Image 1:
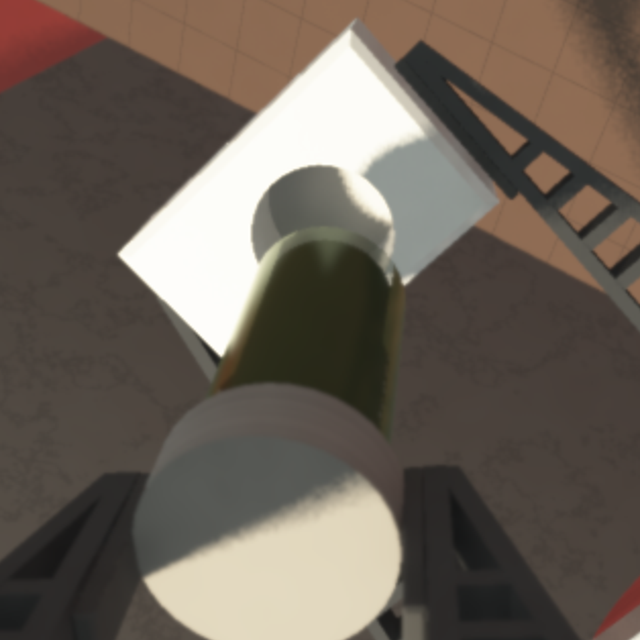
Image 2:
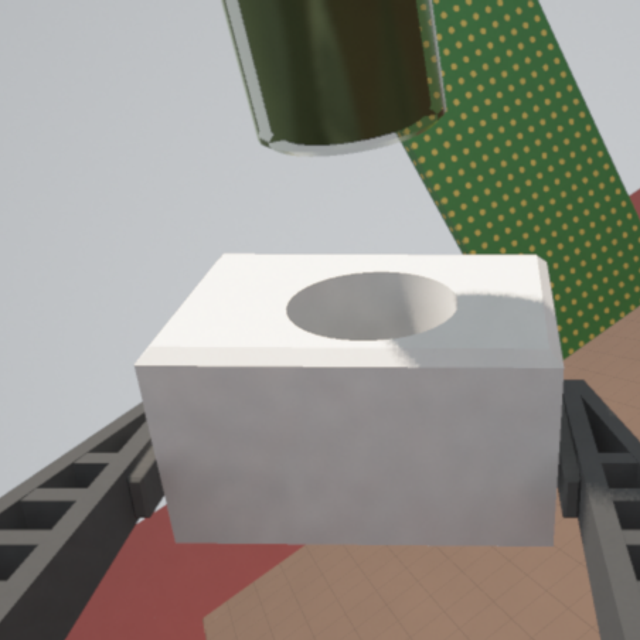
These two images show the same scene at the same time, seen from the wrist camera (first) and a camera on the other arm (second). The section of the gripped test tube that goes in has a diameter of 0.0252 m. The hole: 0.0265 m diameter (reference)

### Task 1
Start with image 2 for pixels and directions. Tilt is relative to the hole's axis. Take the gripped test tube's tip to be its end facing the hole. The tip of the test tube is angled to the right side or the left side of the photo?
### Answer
It is angled to the right side.
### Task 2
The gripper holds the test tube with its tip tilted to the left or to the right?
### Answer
The tip is tilted to the right.
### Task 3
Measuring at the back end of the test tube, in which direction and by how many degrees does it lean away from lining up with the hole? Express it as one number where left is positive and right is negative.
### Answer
+7°
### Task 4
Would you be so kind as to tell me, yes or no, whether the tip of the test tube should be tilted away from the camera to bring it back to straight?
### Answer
No
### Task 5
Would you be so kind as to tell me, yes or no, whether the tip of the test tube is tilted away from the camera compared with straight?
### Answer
Yes
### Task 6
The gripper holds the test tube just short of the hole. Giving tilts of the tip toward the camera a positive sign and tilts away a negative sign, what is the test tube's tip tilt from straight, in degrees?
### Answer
-3°
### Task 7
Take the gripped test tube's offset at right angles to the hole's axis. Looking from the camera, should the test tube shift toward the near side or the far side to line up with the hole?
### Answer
Far side
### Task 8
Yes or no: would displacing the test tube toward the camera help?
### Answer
No
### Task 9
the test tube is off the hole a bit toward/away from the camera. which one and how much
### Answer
toward, 4.4 mm
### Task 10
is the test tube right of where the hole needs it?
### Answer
no
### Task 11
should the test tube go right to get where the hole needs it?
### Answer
yes
